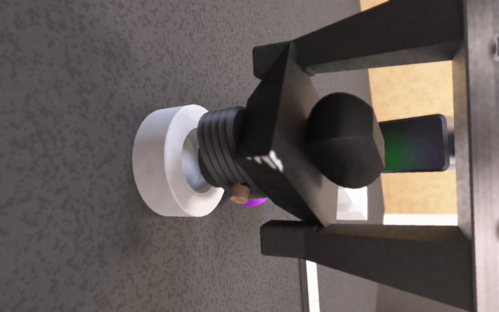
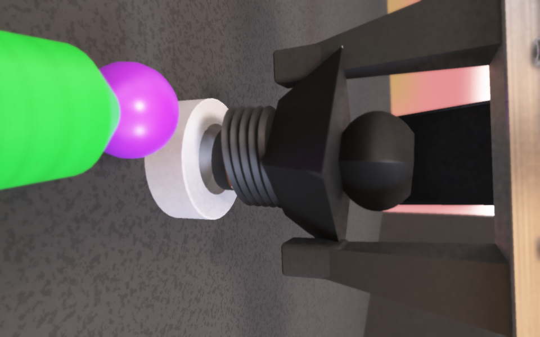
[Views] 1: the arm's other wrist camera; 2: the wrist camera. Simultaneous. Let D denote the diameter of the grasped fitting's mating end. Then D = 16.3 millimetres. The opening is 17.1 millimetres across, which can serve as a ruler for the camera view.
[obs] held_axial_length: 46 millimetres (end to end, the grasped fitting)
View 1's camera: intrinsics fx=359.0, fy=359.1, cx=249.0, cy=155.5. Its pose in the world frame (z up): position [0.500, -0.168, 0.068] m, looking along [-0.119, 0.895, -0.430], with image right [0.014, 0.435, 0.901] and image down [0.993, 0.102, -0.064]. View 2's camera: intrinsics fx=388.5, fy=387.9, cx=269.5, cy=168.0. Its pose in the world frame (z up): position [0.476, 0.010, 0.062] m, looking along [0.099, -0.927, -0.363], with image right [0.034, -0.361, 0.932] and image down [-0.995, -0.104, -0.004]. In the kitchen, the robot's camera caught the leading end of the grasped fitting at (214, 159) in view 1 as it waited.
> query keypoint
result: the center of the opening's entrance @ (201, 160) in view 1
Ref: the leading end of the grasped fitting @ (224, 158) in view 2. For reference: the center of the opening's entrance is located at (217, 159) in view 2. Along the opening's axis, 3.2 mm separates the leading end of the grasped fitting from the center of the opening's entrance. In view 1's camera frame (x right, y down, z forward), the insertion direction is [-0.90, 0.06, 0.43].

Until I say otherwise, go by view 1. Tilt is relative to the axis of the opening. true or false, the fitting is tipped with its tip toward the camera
false
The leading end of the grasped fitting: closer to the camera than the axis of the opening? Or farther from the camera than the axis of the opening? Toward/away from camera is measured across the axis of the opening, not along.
Farther
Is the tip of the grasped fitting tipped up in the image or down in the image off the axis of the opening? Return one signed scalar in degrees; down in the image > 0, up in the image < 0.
3
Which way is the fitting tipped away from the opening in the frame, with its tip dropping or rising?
dropping
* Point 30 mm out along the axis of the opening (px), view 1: (301, 153)
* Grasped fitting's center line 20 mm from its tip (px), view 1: (276, 151)
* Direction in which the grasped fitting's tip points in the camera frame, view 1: [-0.87, 0.11, 0.48]
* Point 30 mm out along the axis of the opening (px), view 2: (328, 157)
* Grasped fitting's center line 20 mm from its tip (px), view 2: (299, 161)
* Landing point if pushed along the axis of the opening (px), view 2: (214, 158)
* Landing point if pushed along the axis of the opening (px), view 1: (204, 160)
